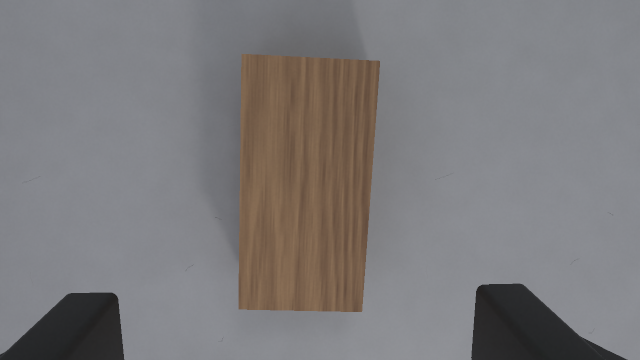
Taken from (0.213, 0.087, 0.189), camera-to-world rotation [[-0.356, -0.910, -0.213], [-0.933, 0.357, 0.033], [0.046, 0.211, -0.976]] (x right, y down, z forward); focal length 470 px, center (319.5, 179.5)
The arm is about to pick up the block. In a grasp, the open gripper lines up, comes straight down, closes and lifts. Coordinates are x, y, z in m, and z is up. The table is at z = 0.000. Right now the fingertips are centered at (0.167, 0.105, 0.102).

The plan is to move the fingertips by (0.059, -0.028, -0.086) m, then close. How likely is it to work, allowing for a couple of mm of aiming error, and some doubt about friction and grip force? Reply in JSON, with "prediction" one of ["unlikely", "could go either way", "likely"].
{"prediction": "could go either way"}

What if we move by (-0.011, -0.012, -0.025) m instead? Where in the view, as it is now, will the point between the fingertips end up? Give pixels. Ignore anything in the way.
(358, 299)

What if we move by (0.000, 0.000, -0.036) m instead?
(300, 260)
